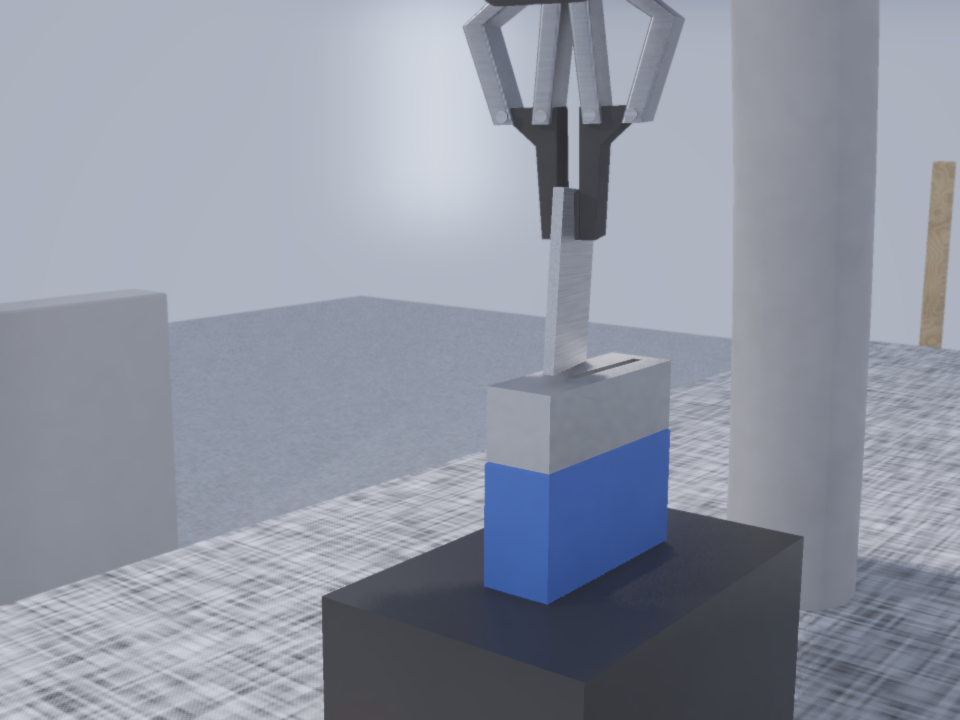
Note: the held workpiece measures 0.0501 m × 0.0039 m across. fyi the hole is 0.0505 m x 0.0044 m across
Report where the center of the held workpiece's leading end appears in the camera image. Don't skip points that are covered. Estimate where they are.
[565, 367]
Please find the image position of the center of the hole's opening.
[605, 368]
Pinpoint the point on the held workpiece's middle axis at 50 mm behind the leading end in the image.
[573, 237]
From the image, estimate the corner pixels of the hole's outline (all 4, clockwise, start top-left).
[565, 377], [633, 358], [642, 359], [575, 378]
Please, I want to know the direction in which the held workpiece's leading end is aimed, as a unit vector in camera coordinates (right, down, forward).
[-0.05, 0.99, 0.13]
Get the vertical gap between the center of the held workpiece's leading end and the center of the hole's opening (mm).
1.8 mm
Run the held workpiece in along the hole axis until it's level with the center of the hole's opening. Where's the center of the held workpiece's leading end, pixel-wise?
[565, 372]
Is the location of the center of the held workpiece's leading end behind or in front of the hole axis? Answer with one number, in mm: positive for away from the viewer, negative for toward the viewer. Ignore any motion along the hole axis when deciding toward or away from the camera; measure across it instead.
-10.2
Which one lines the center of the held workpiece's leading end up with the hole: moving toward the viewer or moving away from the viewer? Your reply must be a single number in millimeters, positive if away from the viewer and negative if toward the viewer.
10.2
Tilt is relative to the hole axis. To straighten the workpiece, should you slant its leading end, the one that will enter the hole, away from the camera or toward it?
away
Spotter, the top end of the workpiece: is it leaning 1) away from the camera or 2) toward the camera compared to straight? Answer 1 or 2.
1
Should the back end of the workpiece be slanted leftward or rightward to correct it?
It should be slanted leftward.
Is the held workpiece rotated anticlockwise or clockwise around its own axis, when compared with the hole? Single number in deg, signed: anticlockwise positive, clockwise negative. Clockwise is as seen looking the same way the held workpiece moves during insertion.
18.2
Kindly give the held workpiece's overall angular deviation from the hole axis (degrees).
3.9°
